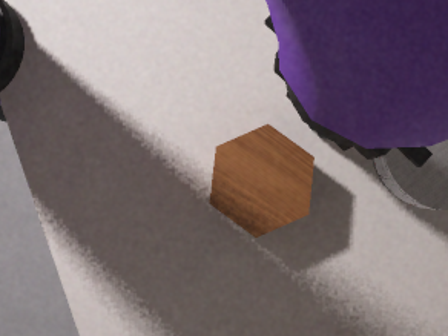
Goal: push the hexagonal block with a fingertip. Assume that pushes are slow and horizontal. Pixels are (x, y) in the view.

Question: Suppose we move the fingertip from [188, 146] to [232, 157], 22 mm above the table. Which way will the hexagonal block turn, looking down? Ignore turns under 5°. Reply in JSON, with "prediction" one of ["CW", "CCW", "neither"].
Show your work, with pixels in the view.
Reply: In the view, it goes mostly right.
The center of mass is at [261, 181].
The push's line passes above the center of mass.
Pushing right, above the center of mass, turns it clockwise.
Answer: {"prediction": "CW"}
